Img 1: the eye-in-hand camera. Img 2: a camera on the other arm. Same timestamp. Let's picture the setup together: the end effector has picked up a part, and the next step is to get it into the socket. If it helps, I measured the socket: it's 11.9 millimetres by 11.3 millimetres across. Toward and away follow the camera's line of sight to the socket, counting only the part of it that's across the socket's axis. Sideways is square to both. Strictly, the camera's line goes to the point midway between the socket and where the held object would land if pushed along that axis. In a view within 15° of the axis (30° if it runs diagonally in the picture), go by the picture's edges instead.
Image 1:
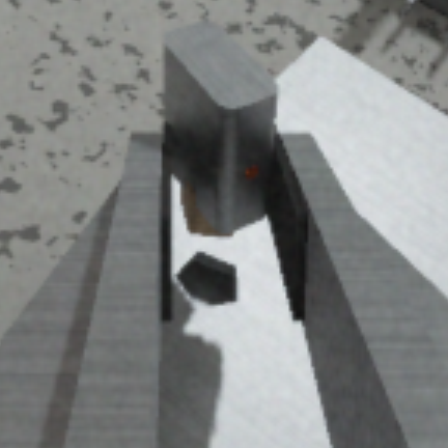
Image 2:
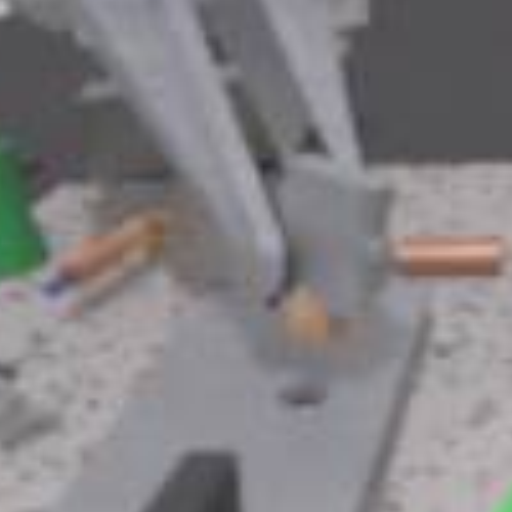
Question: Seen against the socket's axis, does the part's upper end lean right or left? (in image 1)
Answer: Left
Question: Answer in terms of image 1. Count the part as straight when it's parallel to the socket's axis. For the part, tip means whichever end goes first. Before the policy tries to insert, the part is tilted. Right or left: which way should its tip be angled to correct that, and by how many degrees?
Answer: Left, 14 degrees
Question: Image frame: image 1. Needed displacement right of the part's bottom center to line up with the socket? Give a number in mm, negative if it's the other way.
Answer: 4
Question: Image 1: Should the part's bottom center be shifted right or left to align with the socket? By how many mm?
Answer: Right, 4 mm
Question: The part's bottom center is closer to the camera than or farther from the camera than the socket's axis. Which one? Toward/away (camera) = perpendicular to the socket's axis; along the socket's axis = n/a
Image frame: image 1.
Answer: Farther
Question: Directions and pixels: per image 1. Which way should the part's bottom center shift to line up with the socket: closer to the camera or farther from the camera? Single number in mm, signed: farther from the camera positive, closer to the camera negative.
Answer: -2
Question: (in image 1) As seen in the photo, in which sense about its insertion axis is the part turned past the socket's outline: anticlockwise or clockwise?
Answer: clockwise
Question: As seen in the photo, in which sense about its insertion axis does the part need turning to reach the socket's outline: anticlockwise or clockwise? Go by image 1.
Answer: anticlockwise
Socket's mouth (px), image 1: [209, 279]
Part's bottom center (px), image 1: [213, 215]
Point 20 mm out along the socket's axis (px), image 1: [239, 212]
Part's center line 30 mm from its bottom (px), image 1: [218, 74]
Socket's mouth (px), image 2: [303, 394]
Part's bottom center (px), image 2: [315, 330]
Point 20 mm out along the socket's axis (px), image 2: [291, 300]
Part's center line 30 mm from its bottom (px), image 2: [338, 182]
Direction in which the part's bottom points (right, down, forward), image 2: [-0.17, 0.83, 0.53]
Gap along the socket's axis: 14 mm
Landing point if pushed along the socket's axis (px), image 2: [322, 396]
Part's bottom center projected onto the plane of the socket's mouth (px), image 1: [193, 262]
